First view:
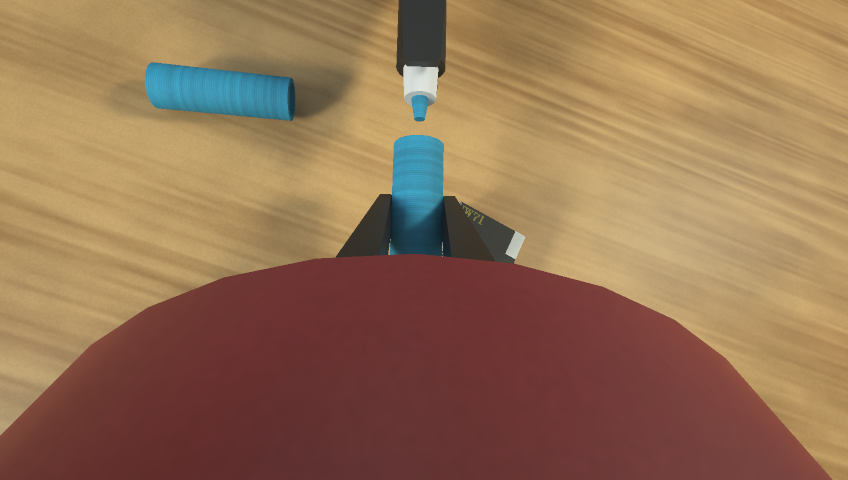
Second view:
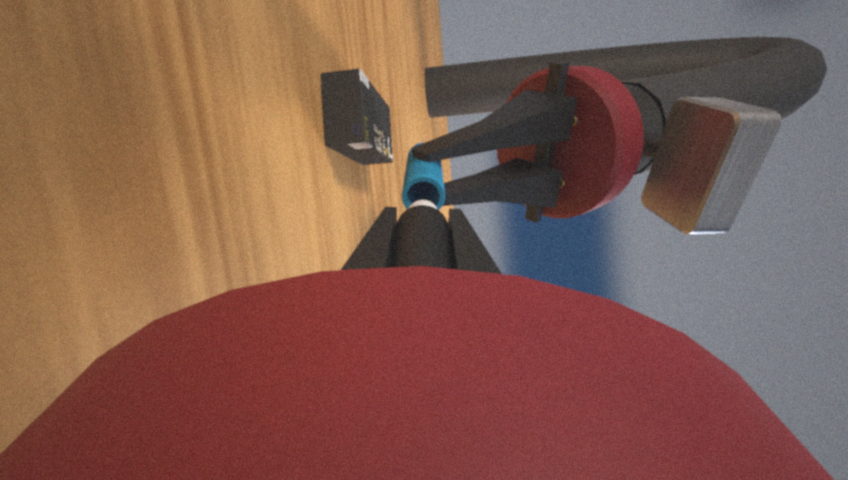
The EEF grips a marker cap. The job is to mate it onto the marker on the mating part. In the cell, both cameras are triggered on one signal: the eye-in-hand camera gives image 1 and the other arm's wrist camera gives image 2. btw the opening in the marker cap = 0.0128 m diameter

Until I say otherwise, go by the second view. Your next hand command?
It's lined up and straight, so guide it straight on.
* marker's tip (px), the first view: (419, 119)
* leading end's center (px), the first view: (418, 144)
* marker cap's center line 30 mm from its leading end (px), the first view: (416, 233)
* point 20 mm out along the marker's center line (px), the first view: (418, 176)
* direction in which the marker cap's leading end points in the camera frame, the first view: [0.02, -0.99, 0.15]
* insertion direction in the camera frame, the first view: [0.02, -0.99, 0.15]
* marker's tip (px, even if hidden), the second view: (422, 206)
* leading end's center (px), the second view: (423, 197)
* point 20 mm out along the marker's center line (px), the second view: (423, 187)
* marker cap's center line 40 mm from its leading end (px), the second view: (424, 165)
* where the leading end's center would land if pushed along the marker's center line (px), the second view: (422, 206)
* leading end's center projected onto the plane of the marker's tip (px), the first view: (419, 119)
